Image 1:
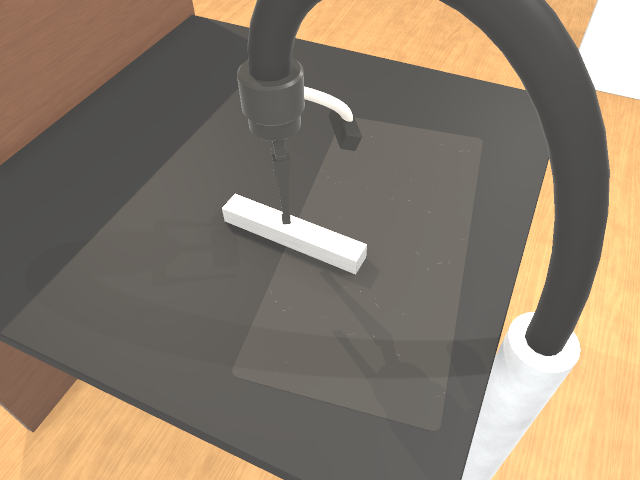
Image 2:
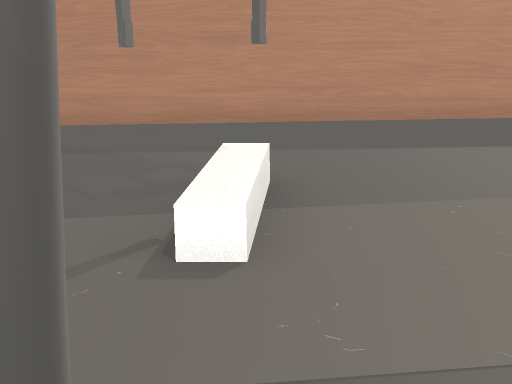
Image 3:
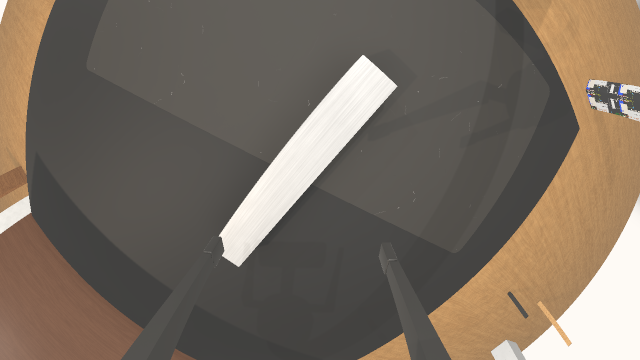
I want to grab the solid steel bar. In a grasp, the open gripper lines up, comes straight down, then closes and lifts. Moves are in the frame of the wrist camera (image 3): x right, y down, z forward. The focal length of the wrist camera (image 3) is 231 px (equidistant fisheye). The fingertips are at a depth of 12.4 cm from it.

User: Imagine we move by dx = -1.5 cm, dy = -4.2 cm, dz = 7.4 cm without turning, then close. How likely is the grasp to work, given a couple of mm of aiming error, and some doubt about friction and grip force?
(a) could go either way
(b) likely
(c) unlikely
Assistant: c

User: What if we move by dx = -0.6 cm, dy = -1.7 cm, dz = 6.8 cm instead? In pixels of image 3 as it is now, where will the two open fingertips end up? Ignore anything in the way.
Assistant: (247, 203) and (353, 207)

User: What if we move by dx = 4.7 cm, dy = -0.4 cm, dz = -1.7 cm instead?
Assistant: (299, 249) and (464, 243)

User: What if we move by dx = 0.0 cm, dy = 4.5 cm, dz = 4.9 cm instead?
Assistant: (251, 279) and (361, 283)

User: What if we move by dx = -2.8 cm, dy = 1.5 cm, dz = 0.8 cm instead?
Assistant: (193, 258) and (330, 269)
